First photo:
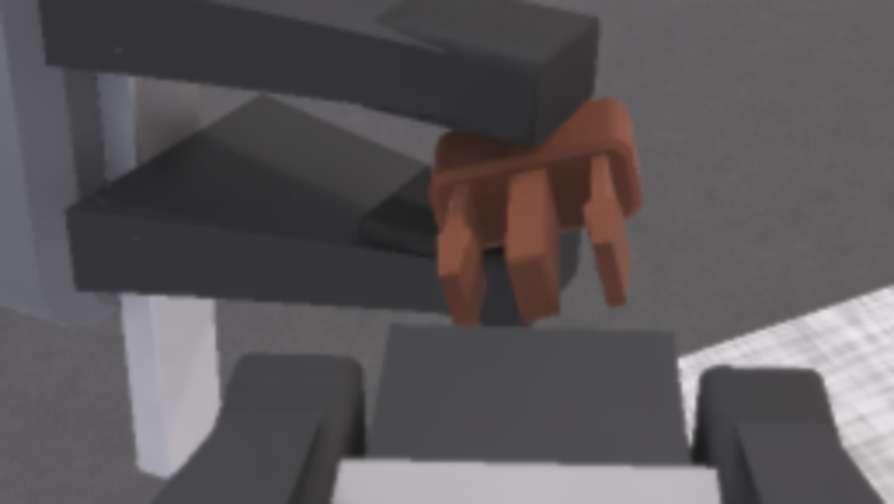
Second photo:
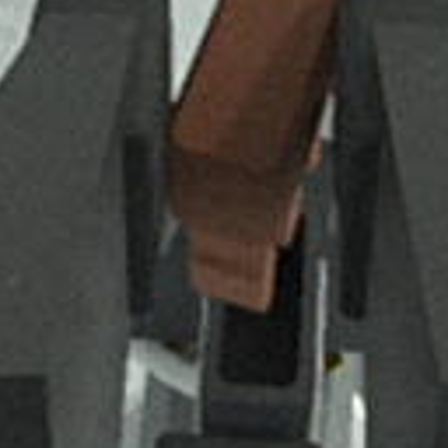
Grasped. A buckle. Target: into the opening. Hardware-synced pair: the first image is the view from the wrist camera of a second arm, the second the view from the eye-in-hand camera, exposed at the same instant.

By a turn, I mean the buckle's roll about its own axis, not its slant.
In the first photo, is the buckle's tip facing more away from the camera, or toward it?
Toward
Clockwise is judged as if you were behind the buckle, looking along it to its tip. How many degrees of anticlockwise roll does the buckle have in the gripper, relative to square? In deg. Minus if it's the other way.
-17
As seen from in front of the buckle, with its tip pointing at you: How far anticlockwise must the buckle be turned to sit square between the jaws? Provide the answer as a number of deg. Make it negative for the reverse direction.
-17
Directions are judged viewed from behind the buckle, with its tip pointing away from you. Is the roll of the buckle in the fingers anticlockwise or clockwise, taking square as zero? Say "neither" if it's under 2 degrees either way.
Clockwise
